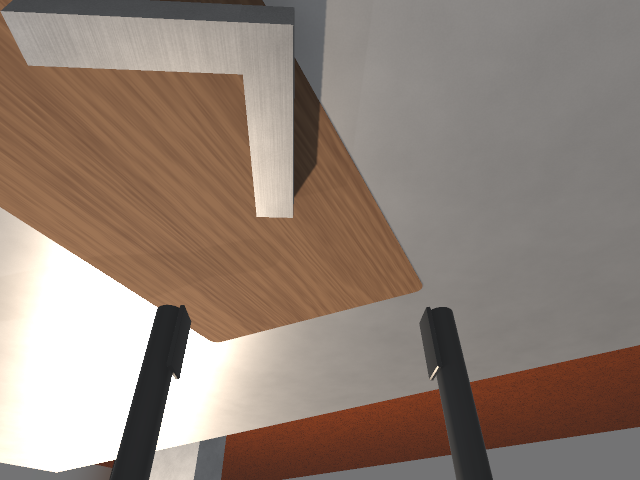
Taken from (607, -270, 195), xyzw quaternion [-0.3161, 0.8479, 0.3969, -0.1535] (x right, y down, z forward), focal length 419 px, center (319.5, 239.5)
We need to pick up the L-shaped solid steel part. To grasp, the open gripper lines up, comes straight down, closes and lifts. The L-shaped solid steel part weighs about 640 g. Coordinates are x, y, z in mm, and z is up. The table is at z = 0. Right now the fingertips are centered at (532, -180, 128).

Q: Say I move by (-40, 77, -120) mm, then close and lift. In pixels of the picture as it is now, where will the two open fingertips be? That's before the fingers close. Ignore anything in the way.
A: (222, 215) and (336, 217)

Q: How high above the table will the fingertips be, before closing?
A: 8 mm

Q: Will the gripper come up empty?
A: Yes.

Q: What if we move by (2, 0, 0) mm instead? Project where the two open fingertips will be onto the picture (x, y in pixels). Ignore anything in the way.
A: (181, 310) and (418, 312)

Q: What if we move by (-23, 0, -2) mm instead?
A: (249, 330) and (462, 331)

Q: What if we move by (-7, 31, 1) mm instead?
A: (166, 354) and (369, 355)

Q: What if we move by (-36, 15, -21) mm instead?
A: (261, 309) and (440, 311)

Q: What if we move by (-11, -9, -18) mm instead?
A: (239, 266) and (454, 268)

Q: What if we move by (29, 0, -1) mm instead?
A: (95, 276) and (358, 279)

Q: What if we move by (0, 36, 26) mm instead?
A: (119, 426) and (347, 426)
